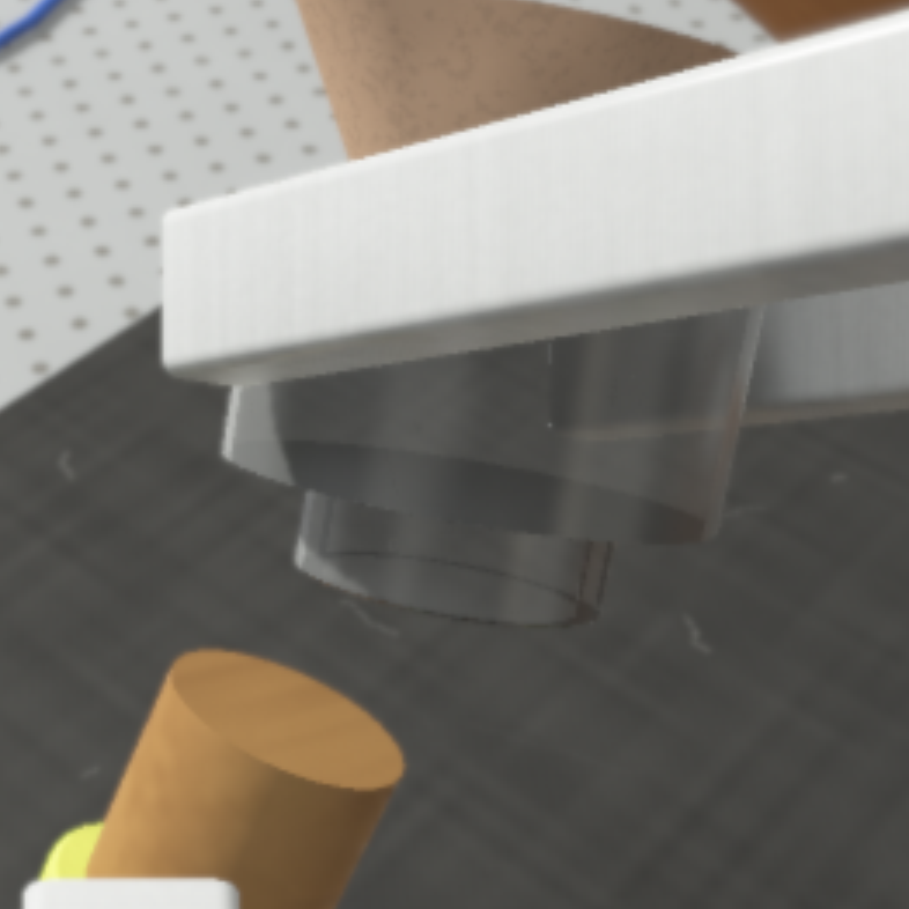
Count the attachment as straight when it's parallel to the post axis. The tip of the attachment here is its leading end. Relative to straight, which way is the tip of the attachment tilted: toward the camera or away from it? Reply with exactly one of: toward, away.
toward

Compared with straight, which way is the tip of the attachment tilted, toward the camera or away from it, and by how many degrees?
Toward the camera, 5.4°

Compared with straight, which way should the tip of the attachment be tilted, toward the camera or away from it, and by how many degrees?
Away from the camera, 5.4°

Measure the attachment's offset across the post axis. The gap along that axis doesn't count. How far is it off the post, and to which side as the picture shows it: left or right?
8.0 mm to the right

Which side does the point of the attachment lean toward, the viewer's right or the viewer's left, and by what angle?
The viewer's right, 15.1°

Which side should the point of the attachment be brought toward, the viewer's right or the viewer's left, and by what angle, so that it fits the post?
The viewer's left, 15.1°

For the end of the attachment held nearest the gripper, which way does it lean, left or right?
left
